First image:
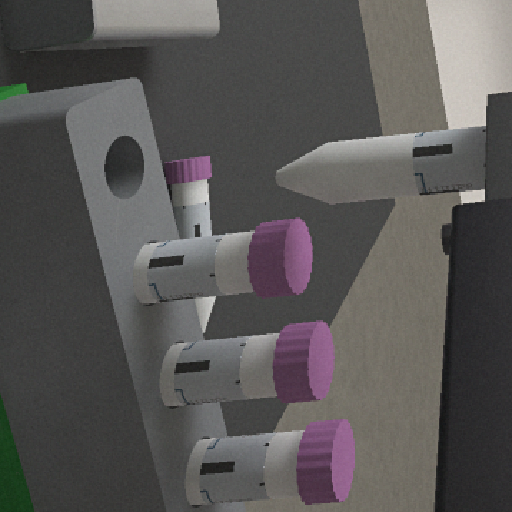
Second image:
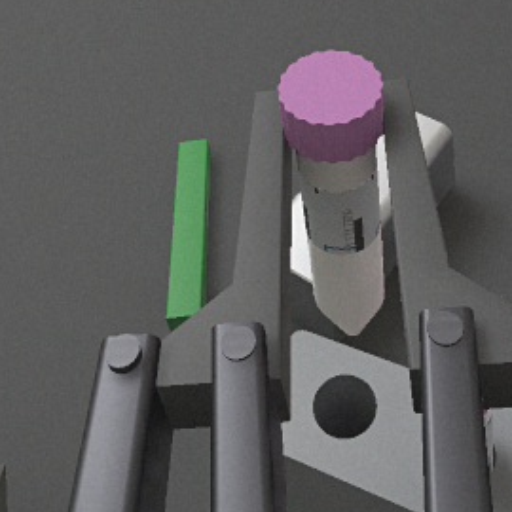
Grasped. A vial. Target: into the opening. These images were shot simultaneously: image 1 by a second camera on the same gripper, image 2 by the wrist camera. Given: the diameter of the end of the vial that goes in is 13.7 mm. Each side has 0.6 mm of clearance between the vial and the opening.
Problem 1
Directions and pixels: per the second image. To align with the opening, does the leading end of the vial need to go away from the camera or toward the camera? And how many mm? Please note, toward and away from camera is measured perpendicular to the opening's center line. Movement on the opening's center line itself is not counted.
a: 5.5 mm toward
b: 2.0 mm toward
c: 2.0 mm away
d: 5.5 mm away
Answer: d

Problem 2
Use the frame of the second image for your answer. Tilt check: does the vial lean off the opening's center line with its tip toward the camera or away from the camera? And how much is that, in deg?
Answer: 0°

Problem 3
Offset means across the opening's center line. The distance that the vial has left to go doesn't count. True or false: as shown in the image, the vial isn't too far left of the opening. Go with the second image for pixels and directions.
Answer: True

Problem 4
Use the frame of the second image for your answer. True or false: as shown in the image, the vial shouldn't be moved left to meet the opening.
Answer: False

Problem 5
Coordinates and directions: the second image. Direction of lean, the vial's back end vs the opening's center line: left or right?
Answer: Right

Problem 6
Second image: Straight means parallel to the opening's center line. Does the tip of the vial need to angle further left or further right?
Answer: Further right
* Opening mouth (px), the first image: (125, 167)
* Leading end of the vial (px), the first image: (278, 177)
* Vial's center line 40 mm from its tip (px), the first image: (449, 160)
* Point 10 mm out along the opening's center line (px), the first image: (164, 161)
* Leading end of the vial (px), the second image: (352, 328)
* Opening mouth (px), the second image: (344, 405)
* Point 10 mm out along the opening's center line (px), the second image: (340, 381)
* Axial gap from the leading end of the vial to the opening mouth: 37.9 mm
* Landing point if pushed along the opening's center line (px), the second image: (368, 426)
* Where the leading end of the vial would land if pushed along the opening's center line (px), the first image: (126, 197)

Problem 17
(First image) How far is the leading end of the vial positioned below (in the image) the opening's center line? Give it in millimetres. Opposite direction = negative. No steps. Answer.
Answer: +7.1
